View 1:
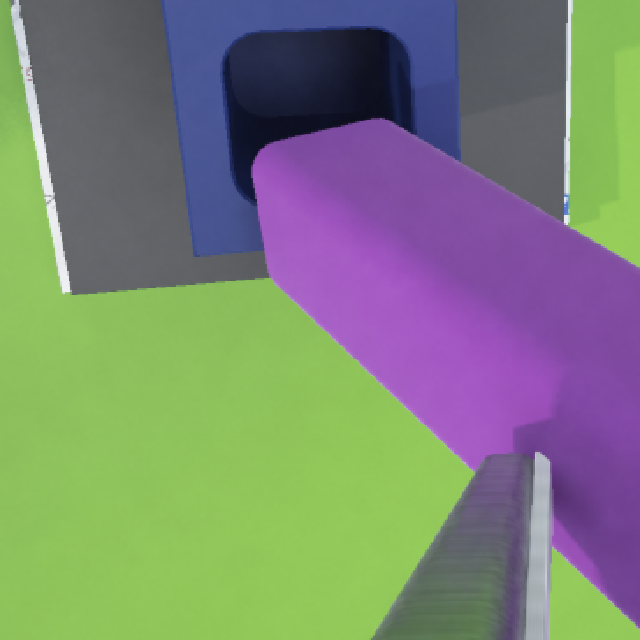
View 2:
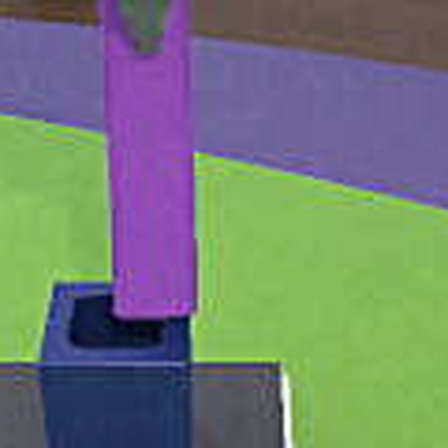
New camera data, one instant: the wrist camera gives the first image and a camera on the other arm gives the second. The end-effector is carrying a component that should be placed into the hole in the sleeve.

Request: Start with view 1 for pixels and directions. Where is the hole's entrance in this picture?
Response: (322, 120)
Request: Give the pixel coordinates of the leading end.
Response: (331, 200)
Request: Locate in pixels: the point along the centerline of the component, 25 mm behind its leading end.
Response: (424, 271)
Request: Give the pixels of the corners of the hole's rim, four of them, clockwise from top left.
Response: (219, 35), (409, 27), (415, 197), (238, 210)
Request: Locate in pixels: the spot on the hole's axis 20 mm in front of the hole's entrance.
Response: (335, 175)
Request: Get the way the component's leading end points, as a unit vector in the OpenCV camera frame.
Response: [-0.58, -0.36, 0.73]
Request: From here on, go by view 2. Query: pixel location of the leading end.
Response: (156, 308)
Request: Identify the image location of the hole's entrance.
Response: (116, 320)
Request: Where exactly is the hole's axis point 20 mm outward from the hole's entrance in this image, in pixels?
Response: (111, 250)
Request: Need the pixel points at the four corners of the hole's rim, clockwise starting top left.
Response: (74, 294), (165, 293), (161, 348), (66, 348)
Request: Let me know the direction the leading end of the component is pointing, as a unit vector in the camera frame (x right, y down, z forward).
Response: [0.06, 0.93, 0.37]
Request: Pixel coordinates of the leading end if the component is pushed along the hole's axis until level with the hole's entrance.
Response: (156, 319)
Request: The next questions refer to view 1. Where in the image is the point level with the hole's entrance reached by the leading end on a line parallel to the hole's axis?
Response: (329, 191)
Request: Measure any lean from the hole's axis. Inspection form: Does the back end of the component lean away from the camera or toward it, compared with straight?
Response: The back end leans 2° away from the camera.
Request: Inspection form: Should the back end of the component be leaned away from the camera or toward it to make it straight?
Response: The back end should be leaned 2° toward the camera.
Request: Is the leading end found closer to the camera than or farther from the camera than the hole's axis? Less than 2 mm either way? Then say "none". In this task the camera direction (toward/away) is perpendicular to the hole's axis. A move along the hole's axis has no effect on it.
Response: farther
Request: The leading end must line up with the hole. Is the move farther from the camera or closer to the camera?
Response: closer
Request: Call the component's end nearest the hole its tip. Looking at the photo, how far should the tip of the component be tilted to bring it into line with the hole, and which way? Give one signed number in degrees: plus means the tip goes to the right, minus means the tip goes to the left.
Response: 20°
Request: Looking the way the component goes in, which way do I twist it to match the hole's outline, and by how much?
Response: Clockwise, 3°
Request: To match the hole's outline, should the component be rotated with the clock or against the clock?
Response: with
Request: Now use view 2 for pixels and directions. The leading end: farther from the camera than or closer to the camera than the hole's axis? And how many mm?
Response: 1 mm closer
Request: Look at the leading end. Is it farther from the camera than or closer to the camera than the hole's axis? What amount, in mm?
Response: 1 mm closer
